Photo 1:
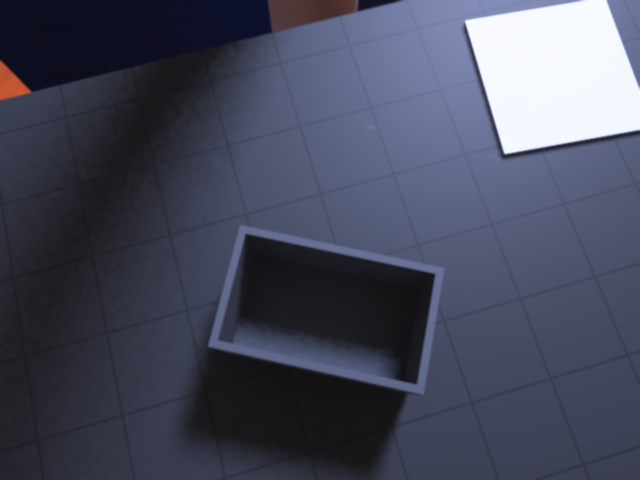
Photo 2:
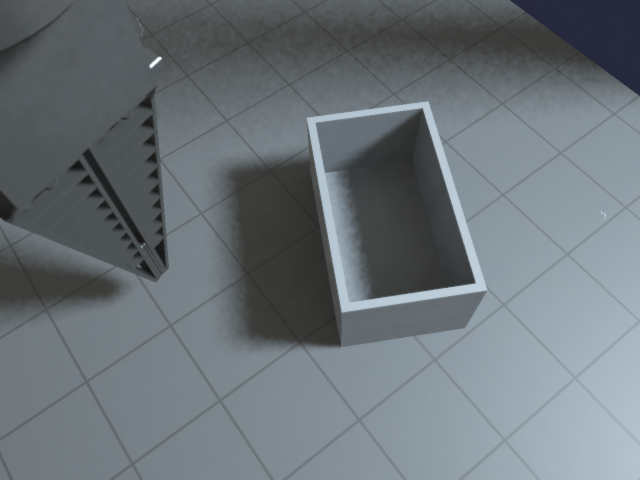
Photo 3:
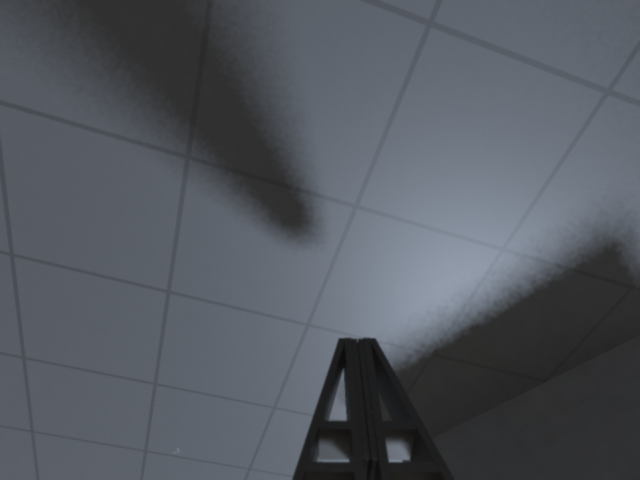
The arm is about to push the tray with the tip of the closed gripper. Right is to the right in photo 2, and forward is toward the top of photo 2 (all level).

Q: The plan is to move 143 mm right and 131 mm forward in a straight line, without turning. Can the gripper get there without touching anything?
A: No
